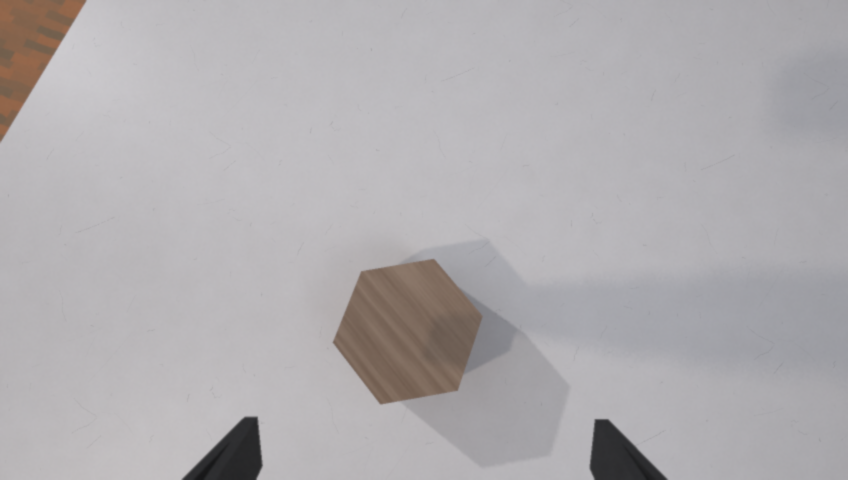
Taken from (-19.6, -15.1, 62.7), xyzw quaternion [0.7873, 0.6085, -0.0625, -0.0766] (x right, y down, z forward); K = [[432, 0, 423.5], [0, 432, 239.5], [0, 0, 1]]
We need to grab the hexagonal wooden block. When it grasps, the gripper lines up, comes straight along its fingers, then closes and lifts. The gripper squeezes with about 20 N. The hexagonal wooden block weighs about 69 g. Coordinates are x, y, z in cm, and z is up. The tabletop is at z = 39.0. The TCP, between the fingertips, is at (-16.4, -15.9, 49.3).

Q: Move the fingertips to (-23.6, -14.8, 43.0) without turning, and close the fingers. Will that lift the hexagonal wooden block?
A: No
